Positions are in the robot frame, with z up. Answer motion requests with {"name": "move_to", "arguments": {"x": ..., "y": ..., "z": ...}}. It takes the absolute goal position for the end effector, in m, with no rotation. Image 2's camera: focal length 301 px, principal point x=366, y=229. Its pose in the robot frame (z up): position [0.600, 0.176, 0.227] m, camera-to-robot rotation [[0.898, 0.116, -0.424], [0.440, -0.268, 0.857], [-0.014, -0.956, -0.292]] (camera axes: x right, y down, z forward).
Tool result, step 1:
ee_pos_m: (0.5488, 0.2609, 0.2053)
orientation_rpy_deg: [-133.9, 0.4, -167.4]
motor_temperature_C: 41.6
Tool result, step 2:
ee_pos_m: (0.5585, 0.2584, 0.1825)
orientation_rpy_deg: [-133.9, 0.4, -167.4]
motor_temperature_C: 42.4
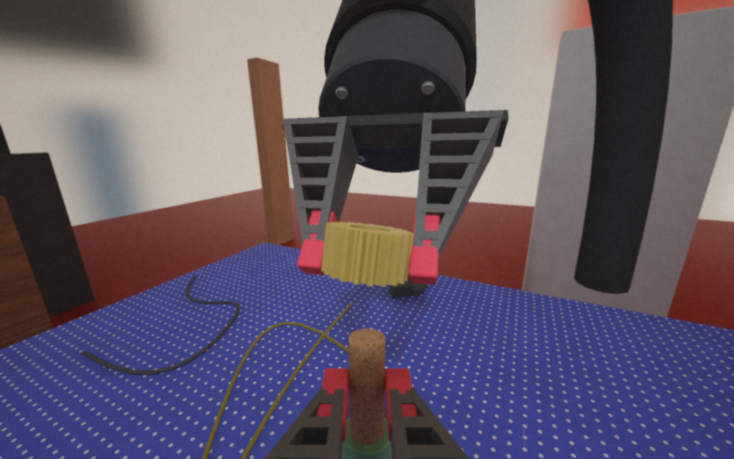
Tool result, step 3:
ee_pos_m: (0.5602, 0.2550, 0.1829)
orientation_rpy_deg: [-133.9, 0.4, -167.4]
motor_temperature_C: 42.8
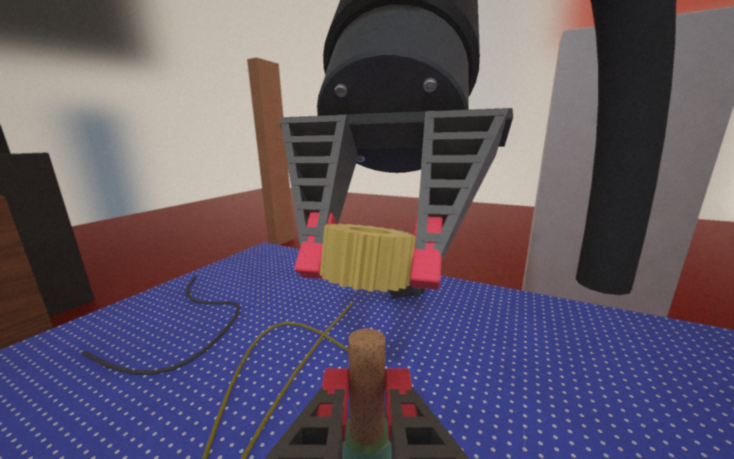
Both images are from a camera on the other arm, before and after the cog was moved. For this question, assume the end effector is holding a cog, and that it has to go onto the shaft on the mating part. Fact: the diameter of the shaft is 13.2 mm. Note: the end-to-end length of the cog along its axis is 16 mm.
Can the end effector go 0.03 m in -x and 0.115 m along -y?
{"name": "move_to", "arguments": {"x": 0.5302, "y": 0.1400, "z": 0.1829}}

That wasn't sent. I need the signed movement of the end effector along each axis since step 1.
(0.0114, -0.0059, -0.0224)

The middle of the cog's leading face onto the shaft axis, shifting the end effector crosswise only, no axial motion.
{"name": "move_to", "arguments": {"x": 0.5597, "y": 0.2577, "z": 0.1826}}
